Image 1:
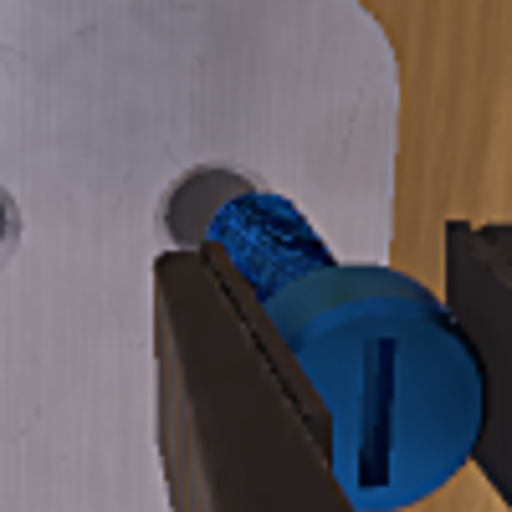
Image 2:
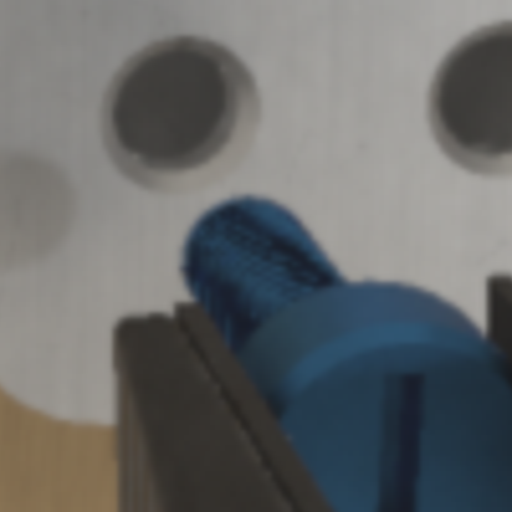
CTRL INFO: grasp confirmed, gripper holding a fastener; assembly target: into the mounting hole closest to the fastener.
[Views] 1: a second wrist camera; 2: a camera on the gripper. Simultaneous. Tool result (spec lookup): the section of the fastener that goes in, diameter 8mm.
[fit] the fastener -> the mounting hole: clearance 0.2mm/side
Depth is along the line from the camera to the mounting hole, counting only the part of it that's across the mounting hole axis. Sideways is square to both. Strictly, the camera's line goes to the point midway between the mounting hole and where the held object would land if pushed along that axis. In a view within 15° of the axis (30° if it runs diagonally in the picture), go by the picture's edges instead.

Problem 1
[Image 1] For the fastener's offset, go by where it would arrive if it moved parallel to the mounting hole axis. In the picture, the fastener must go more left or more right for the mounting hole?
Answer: More left
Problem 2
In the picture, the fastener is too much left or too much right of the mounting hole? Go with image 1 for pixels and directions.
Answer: Too much right
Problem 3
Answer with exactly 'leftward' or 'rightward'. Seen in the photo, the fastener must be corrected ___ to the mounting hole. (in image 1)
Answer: leftward
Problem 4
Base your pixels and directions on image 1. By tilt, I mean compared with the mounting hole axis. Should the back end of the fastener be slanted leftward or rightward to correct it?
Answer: It should be slanted leftward.
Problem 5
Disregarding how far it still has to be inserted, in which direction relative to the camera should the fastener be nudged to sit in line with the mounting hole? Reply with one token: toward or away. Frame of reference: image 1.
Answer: away
